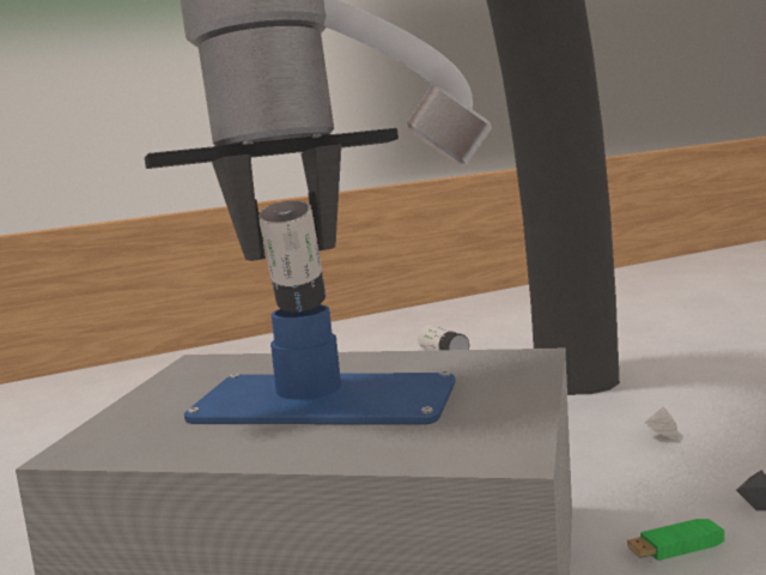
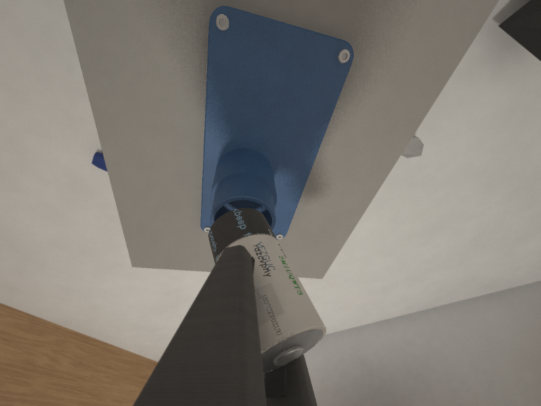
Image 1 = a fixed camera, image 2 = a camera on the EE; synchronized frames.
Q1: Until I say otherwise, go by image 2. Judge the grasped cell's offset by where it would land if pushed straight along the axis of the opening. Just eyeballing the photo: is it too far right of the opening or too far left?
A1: It's too far left.

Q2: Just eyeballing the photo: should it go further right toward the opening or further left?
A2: It should go further right.

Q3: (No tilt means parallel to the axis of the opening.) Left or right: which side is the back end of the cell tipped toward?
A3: Right

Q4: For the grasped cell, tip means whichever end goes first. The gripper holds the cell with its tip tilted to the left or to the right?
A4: The tip is tilted to the left.
